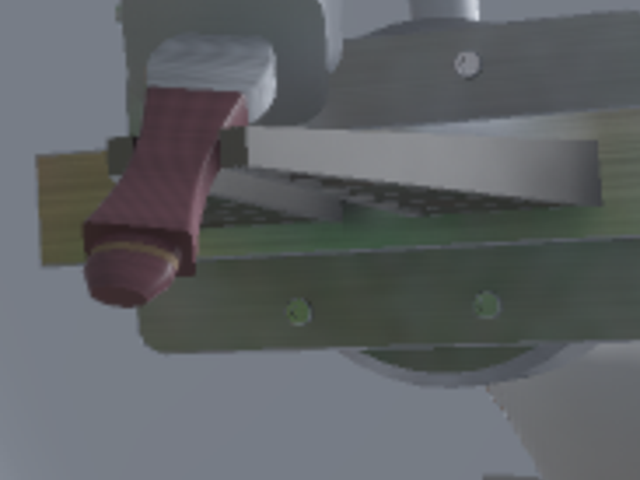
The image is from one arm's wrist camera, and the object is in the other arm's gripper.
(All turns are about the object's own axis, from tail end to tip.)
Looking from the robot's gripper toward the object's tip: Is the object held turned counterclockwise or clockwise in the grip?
counterclockwise
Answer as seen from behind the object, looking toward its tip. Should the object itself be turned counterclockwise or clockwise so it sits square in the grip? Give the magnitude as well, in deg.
clockwise, 11°
